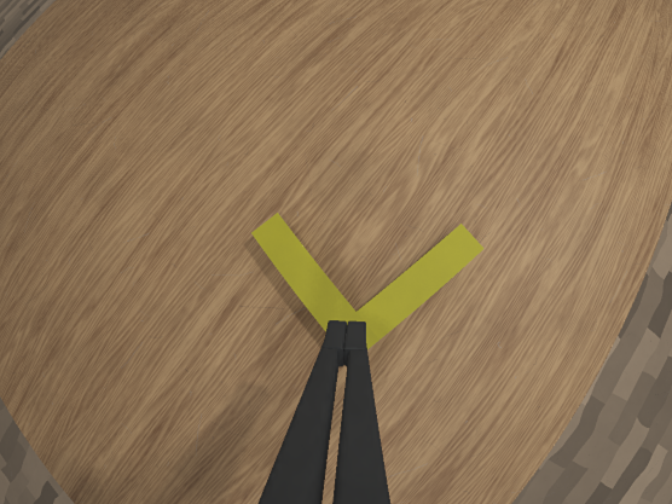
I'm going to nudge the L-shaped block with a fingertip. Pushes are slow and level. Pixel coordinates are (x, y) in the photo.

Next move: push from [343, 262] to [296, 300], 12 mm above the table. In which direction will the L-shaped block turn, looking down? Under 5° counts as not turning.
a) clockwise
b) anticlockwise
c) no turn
b

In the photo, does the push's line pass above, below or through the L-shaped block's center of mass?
Above it
